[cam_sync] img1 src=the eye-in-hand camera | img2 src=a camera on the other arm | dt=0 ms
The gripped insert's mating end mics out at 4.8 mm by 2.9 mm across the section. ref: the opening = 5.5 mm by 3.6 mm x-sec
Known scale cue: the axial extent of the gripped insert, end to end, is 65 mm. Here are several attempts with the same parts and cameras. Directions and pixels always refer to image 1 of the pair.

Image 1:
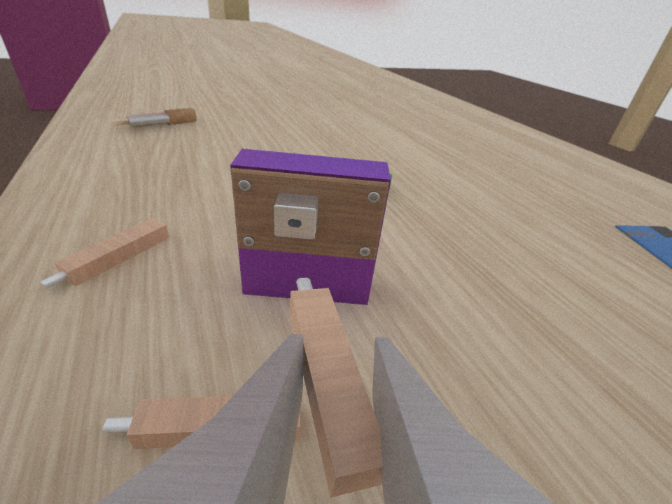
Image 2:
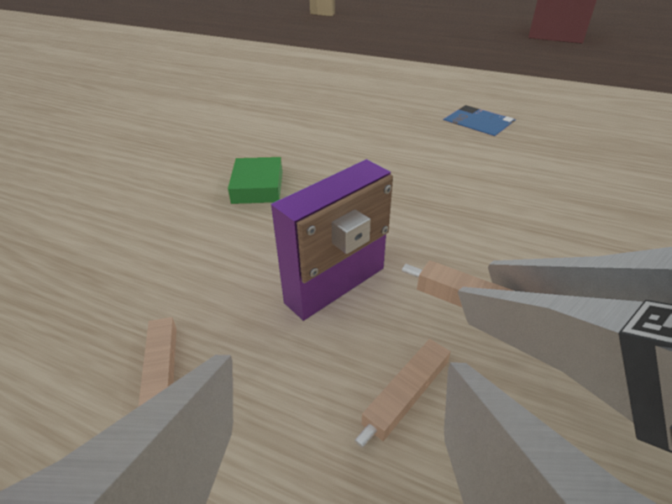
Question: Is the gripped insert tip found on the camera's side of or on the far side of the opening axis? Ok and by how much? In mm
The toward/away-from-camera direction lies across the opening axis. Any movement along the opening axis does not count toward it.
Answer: 6.7 mm to the far side
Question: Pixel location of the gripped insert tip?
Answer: (303, 280)
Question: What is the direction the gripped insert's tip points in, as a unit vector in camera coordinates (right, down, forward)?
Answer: [-0.26, -0.58, 0.77]
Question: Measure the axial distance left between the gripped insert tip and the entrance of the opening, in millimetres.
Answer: 25.2

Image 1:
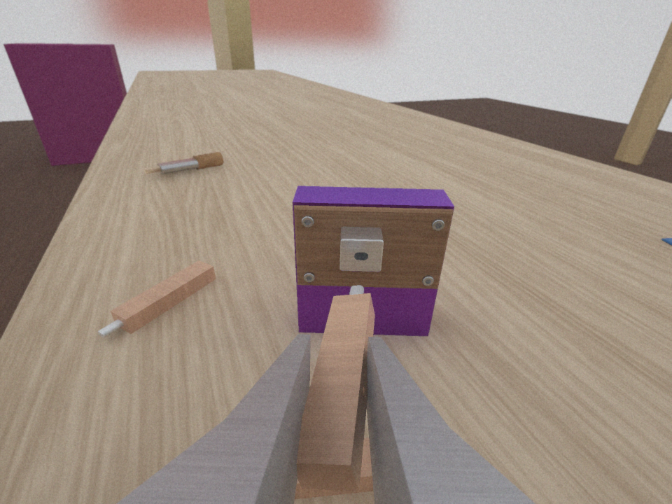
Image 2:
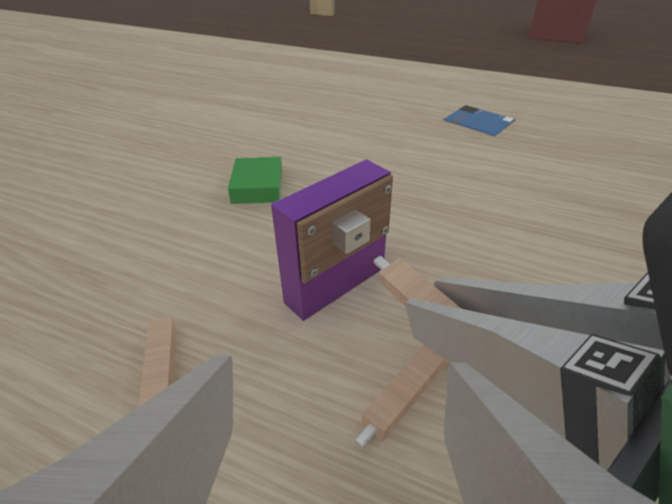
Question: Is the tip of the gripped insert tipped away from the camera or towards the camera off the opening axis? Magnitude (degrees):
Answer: 1° away
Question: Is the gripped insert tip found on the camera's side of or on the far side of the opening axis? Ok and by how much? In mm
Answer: 4.2 mm to the far side
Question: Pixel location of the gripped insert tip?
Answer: (357, 288)
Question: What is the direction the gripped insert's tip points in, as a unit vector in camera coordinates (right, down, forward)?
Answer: [0.15, -0.50, 0.85]
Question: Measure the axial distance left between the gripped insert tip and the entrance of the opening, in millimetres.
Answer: 15.1

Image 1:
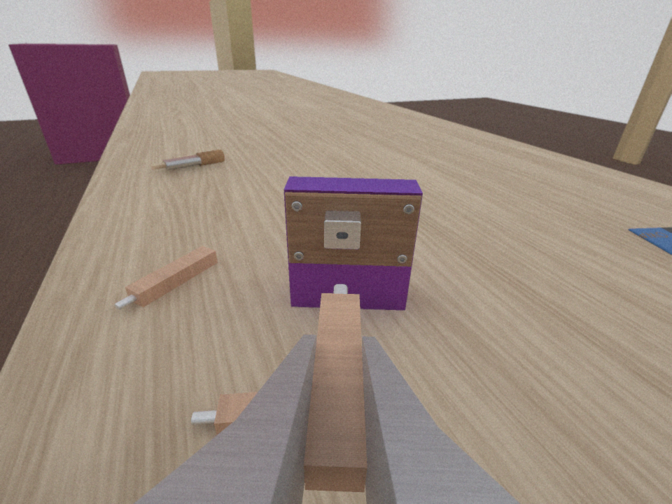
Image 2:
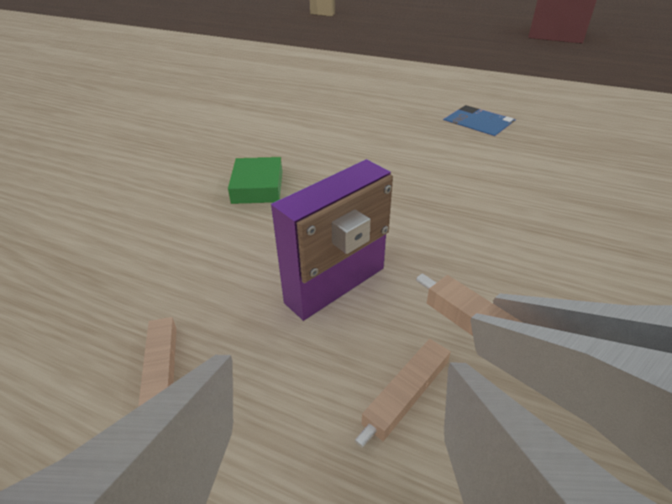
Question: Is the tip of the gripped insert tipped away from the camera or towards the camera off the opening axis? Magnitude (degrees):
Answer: 0°
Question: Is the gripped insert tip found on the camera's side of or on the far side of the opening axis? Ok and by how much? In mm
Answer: 0.0 mm
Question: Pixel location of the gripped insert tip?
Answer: (340, 287)
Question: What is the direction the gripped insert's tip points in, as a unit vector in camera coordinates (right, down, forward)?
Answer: [0.03, -0.51, 0.86]
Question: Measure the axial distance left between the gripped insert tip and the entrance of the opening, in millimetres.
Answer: 39.3

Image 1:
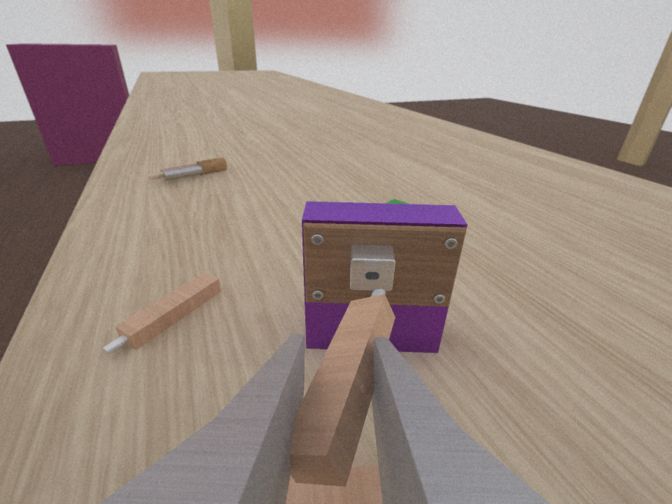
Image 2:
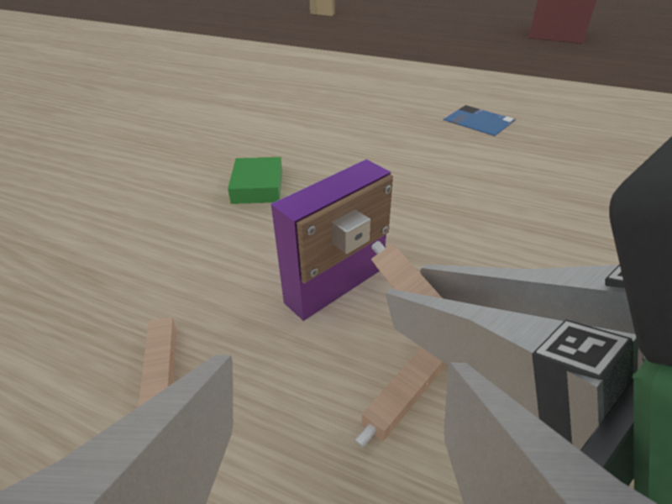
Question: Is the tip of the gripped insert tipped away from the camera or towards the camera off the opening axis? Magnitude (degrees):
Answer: 4° away
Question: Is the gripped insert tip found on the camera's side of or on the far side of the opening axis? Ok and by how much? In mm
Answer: 0.6 mm to the far side
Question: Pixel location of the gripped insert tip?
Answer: (379, 292)
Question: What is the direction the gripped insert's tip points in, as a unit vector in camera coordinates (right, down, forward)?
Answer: [0.32, -0.46, 0.83]
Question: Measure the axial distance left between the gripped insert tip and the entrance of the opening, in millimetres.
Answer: 10.0

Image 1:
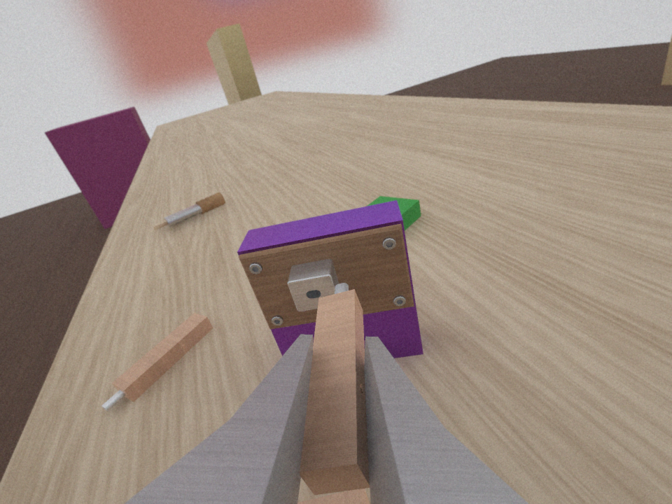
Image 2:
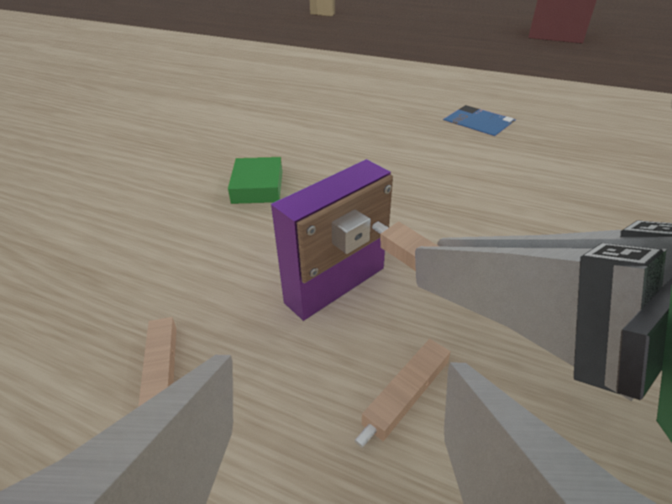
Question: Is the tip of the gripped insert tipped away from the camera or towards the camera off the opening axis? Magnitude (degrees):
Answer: 1° towards
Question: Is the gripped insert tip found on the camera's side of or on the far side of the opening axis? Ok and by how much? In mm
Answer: 5.1 mm to the camera's side
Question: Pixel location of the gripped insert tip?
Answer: (341, 286)
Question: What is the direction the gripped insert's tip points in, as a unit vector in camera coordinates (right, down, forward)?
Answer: [0.04, -0.52, 0.85]
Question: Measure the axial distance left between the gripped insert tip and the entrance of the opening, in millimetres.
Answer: 0.8
